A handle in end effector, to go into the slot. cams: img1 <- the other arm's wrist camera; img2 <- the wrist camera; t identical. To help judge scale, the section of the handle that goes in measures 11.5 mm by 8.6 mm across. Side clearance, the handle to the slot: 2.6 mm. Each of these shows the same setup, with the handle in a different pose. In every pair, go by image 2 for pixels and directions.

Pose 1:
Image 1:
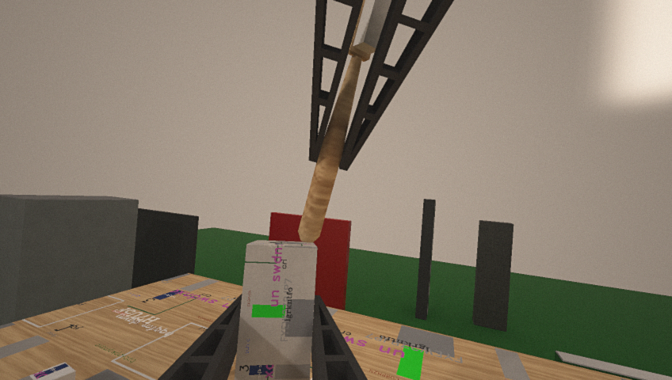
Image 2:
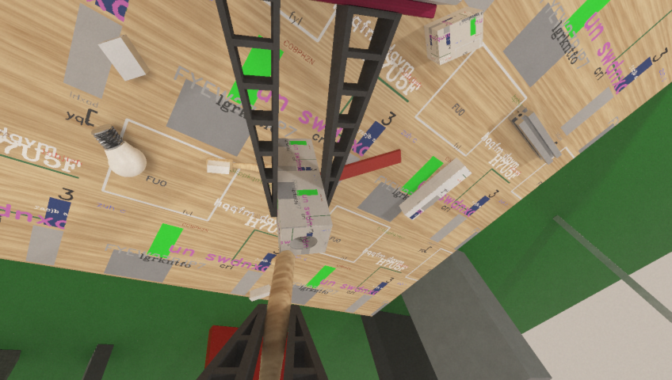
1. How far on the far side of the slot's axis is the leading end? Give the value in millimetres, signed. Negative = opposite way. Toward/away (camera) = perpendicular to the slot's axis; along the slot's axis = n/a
7

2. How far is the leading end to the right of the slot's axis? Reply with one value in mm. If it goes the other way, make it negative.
-11

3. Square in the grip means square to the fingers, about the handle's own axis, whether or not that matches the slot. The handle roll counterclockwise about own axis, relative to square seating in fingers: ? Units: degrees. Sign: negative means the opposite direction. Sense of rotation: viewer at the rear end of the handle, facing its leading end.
22

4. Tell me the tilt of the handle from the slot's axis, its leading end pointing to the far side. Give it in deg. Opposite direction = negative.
19

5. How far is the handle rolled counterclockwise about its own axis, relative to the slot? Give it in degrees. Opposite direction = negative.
22
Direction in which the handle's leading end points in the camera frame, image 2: [-0.07, -0.48, 0.88]

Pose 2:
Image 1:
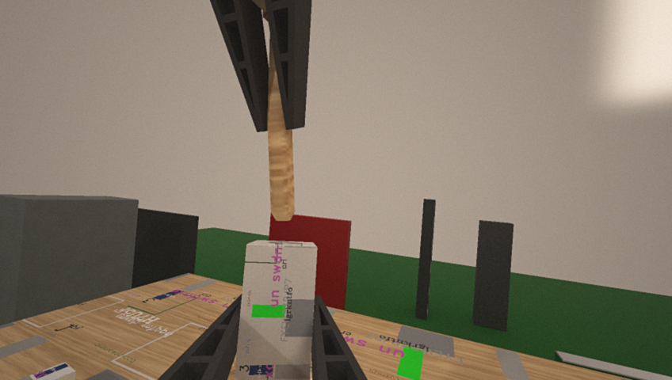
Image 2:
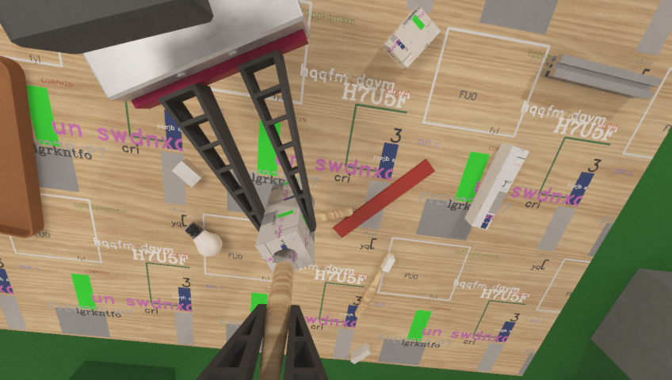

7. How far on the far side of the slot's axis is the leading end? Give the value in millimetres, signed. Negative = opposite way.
-4

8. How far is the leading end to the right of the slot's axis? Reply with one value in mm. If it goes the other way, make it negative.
0

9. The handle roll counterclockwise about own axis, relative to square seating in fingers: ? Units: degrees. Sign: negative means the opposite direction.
0

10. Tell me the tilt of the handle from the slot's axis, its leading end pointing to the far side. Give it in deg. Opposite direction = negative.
11

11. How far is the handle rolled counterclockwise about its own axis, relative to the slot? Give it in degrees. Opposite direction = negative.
-27
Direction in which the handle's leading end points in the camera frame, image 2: [-0.10, -0.29, 0.95]

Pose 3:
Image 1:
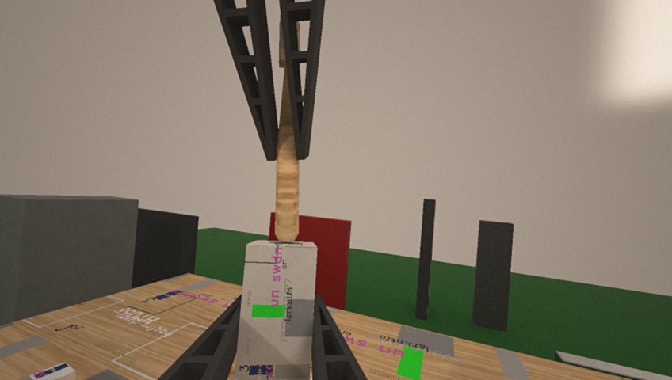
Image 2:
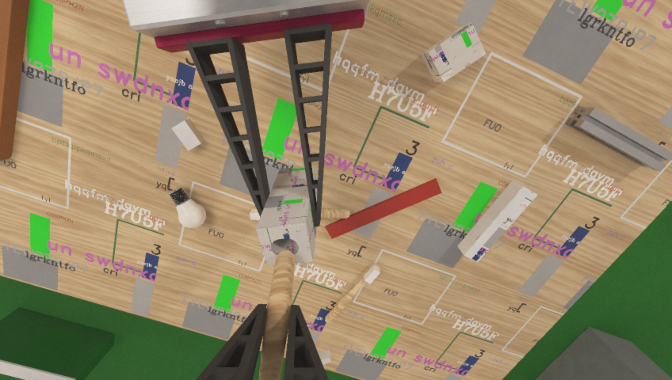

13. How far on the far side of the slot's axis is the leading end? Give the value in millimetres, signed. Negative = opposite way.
4

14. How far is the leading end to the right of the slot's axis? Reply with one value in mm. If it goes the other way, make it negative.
2

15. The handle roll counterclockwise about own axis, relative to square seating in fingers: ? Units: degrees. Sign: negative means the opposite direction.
14

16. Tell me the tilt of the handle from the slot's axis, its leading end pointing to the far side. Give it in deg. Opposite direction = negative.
1

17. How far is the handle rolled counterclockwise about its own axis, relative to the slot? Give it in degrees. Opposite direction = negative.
0
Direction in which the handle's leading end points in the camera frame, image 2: [-0.07, -0.48, 0.88]

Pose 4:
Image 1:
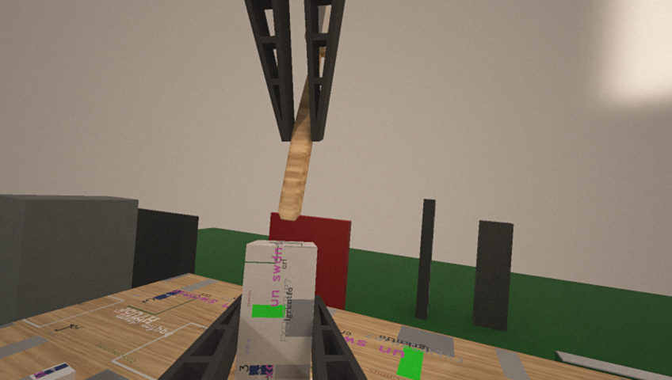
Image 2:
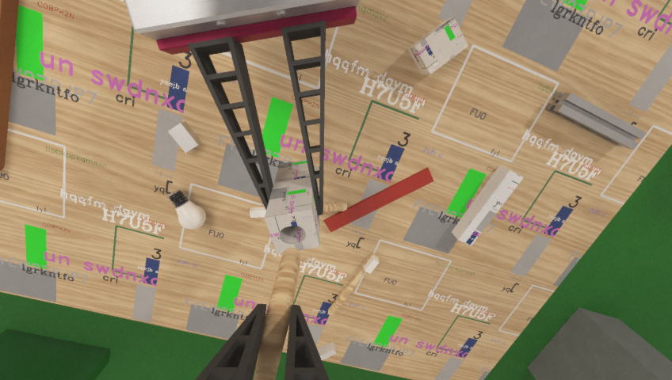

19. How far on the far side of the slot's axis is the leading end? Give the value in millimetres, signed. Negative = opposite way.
3

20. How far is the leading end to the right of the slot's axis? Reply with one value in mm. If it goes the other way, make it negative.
1

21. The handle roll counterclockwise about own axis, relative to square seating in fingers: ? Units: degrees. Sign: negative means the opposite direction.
-2

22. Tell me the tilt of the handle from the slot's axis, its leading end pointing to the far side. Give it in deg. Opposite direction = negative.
-4

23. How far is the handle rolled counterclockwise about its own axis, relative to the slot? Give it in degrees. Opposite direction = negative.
-18
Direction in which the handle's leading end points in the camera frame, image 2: [0.03, -0.53, 0.85]

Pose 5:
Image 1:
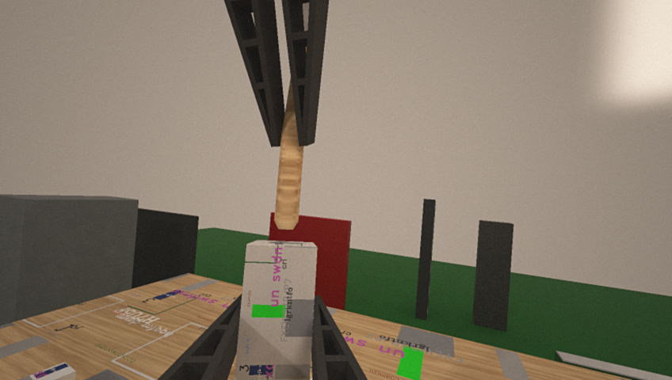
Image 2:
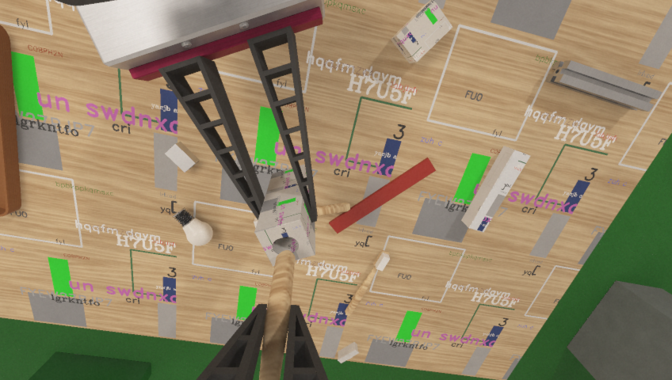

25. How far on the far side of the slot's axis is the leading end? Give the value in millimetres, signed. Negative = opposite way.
0

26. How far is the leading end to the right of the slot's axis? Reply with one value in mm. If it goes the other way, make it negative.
1

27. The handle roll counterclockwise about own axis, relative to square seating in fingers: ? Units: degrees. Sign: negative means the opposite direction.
23

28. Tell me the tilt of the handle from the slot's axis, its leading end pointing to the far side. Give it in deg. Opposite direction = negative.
0

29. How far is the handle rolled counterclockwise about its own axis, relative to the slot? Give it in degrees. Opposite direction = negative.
0
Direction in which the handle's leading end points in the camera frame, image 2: [-0.07, -0.48, 0.88]

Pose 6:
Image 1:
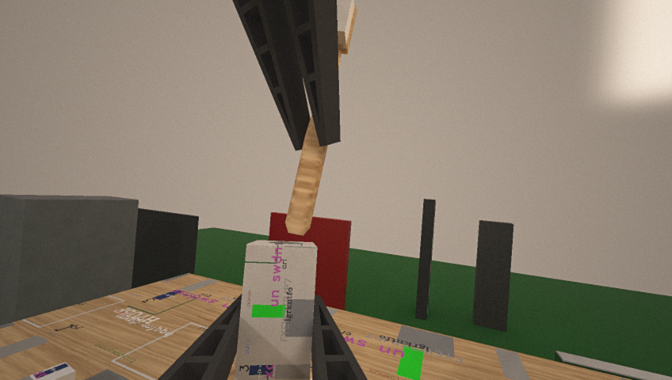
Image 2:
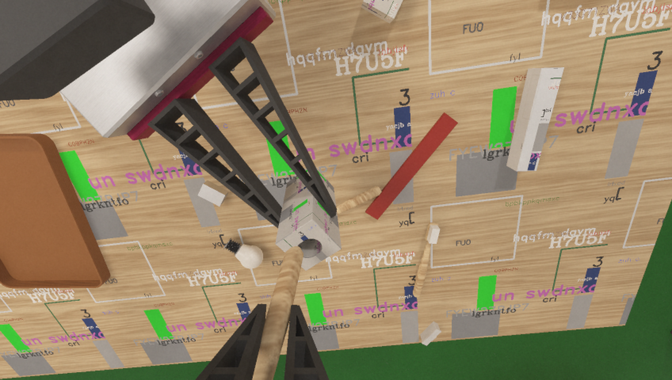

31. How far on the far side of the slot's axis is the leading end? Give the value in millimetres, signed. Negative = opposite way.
-3

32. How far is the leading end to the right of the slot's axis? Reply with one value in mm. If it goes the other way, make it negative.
-8

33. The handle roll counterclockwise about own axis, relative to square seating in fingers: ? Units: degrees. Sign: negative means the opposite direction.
31

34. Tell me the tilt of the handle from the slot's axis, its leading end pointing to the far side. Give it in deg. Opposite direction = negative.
-5

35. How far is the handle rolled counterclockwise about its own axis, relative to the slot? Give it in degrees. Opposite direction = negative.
-14
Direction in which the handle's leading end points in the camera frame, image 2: [0.06, -0.55, 0.83]
